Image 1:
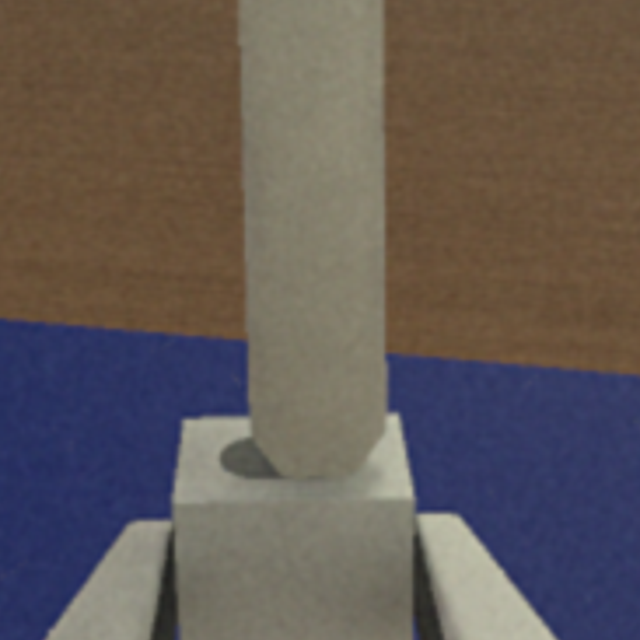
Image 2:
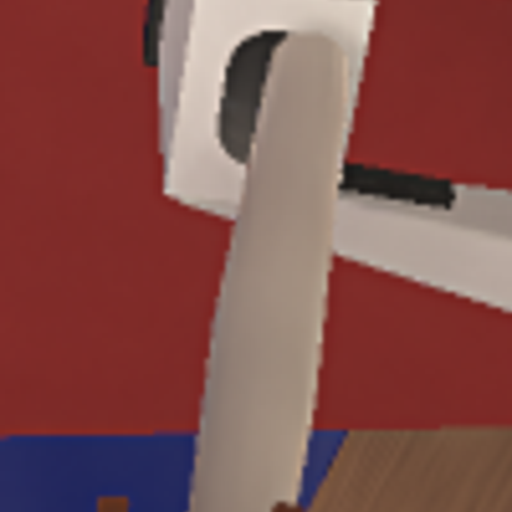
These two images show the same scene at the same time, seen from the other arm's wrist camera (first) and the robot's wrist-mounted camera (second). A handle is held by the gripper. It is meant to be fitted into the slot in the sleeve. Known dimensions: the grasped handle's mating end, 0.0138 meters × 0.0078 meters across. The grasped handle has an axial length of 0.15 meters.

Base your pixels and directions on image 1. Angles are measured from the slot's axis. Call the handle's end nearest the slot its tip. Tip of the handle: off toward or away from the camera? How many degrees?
Toward, 9°

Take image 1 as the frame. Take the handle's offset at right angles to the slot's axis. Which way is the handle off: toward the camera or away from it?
Toward the camera, 3.7 mm.

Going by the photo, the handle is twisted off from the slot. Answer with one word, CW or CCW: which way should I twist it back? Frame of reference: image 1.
CW

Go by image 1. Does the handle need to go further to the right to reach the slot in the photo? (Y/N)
N
